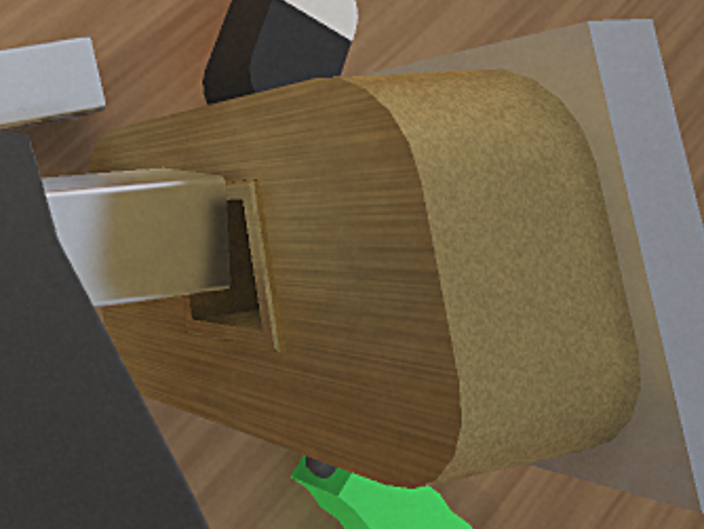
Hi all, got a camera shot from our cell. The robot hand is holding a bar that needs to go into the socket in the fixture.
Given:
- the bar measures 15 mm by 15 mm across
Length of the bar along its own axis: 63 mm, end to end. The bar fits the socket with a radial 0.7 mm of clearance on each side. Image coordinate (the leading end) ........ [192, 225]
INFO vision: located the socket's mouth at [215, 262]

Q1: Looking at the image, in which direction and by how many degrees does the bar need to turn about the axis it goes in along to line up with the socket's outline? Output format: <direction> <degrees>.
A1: counterclockwise 9
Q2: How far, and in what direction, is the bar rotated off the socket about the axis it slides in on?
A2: 9 degrees clockwise
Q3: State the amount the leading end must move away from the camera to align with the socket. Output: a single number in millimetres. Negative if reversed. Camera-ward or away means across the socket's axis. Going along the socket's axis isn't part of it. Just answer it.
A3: -2.8
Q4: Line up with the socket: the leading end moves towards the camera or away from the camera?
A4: Towards
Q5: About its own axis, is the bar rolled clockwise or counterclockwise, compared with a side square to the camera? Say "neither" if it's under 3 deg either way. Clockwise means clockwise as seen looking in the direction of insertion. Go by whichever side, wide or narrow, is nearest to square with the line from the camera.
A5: Clockwise
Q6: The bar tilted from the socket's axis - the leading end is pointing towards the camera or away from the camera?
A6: Away
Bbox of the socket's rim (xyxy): [175, 198, 263, 332]
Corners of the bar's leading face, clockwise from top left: [158, 167], [225, 176], [231, 290], [163, 269]
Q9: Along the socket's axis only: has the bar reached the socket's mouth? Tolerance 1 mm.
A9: Yes
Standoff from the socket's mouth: 0.8 mm
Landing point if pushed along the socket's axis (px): [197, 224]
